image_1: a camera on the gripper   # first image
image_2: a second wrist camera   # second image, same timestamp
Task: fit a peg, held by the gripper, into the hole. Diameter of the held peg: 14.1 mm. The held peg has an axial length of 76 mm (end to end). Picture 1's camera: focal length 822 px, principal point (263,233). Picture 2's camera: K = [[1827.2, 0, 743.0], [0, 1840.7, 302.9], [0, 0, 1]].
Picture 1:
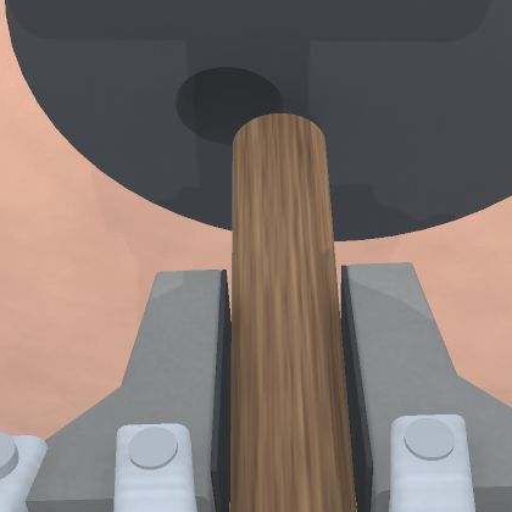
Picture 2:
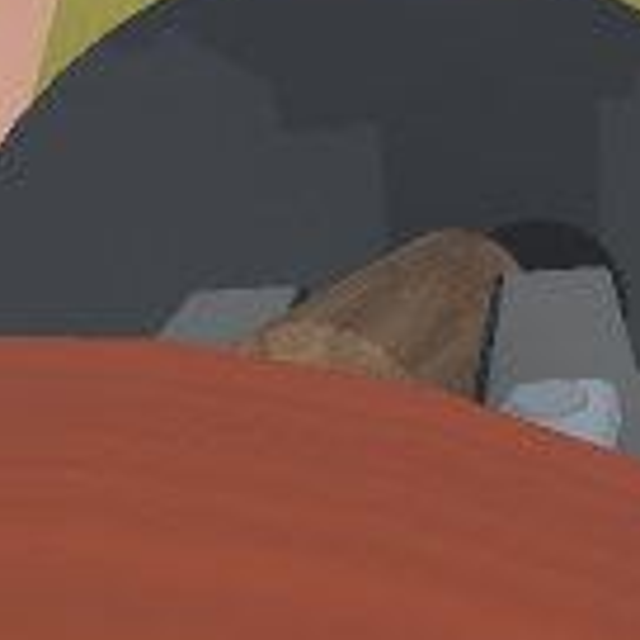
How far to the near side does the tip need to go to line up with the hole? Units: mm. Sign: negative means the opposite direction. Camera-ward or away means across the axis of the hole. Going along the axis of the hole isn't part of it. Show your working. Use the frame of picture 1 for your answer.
Tip at (278,137), hole at (230,108)
Gap along the axis ≈ 4.7 mm
Pushed straight in, it lands at (280,114)
Its miss has a component of 2.4 px to the far side
Scale that way ≈ 4.48 px/mm
Offset = 2.4 / 4.48 = 0.5 mm
Final answer: 0.5
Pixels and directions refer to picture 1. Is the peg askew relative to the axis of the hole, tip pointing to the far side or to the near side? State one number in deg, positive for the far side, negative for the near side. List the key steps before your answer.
Tip at (278,137)
50 mm back along its center line: (290,450)
If it were straight, that would be at (261,452)
The difference has a component of 3.2 px to the near side
At about 3.15 px/mm, that's 3.2 / 3.15 = 1.0 mm
Its rear end leans asin(1.0 / 50) = 1° that way, so its tip points to the far side
Final answer: 1
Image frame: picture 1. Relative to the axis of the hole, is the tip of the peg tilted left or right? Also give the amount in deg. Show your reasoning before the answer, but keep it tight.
Tip at (278,137)
50 mm back along its center line: (290,450)
If it were straight, that would be at (261,452)
The difference has a component of 28.9 px right
At about 8.5 px/mm, that's 28.9 / 8.5 = 3.4 mm
Its rear end leans asin(3.4 / 50) = 4° that way, so its tip points left
Final answer: left, 4°
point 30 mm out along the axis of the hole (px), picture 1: (213,269)
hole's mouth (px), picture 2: (539,307)
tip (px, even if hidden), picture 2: (457,303)
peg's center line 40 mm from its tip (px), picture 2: (396,363)
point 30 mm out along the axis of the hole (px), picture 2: (541,342)
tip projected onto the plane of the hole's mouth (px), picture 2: (459,299)
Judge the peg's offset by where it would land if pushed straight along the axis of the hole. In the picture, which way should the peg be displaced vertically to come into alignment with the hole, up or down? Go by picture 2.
Down
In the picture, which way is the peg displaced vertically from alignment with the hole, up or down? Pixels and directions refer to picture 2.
Up
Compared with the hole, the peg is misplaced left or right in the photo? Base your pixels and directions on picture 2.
Left
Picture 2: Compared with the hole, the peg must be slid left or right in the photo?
Right
